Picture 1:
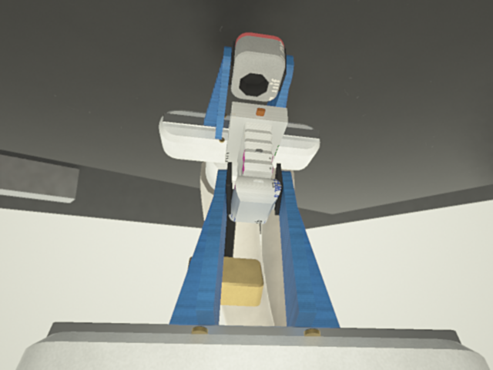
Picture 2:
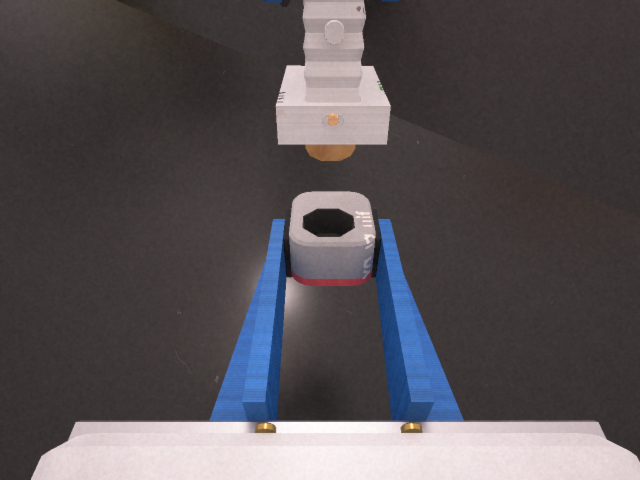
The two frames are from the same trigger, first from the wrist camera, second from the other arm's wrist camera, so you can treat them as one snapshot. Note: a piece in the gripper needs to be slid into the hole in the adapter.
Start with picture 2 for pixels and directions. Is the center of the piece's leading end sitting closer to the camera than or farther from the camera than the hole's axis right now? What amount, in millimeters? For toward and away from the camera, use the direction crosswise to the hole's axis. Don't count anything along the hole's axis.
closer, 0.1 mm
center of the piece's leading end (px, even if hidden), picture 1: [253, 116]
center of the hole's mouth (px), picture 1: [253, 85]
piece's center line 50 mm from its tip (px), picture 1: [252, 189]
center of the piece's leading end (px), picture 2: [330, 152]
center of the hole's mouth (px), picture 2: [328, 221]
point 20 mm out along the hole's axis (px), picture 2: [329, 171]
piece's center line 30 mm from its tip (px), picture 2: [331, 51]
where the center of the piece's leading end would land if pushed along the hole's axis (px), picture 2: [329, 221]
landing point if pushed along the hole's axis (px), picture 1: [254, 85]
